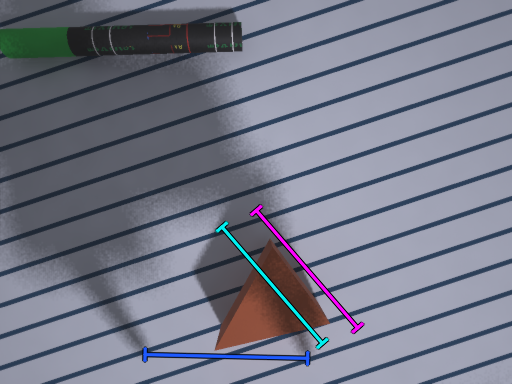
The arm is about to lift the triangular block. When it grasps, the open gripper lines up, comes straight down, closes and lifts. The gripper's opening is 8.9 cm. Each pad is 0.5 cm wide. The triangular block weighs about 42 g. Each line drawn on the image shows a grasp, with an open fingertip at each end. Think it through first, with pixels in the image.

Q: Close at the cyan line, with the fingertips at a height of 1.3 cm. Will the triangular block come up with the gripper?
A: Open fingertips: [221, 226] and [322, 343]
Way in: clear.
The fingers overlap it by 2.0 cm from their tips.
Width at the pads: 3.8 cm
Once gripped, the pads press on it about 25° from head-on.
Weight: about 42 g
Center of mass: [270, 297], 0.5 cm horizontally from the middle of where it's gripped
The pads can hold that.
Answer: Yes.
